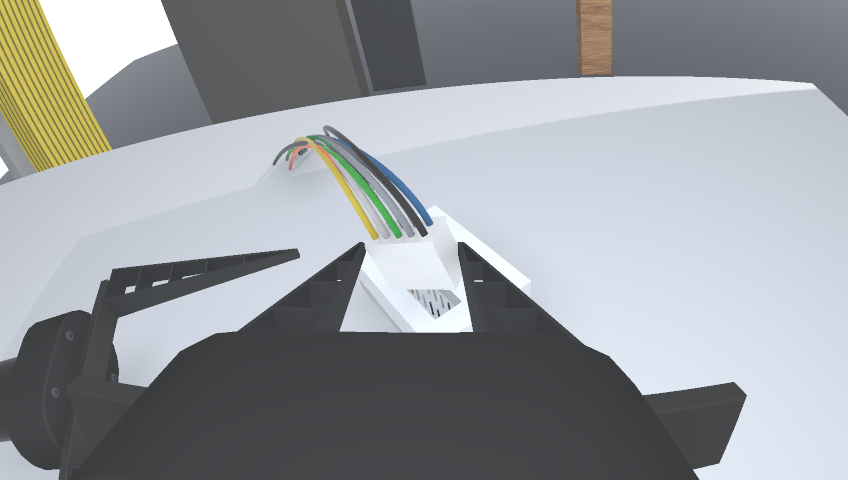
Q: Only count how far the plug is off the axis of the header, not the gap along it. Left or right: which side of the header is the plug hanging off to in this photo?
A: right
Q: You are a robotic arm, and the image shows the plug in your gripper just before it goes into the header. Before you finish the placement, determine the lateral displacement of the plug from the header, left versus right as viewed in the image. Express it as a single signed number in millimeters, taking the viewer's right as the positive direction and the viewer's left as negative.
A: +1.9 mm
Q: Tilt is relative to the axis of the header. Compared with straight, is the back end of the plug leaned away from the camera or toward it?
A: Away from the camera
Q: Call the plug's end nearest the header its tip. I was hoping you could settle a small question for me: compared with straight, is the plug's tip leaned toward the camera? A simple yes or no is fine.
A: Yes
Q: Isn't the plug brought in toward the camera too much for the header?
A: Yes
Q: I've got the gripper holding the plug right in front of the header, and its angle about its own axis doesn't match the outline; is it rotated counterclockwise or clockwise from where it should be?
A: It's rotated 34° counterclockwise from where it should be.
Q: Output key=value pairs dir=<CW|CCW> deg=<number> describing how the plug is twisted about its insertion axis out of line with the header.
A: dir=CCW deg=34
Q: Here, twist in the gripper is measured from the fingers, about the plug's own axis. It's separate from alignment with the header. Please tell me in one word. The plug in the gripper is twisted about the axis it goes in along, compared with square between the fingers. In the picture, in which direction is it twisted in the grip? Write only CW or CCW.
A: CW
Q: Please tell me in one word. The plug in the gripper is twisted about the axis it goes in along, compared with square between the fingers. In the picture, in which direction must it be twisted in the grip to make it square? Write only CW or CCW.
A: CCW
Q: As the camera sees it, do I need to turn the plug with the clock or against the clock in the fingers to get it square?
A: against
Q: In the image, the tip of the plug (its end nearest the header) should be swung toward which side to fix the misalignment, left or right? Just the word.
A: left
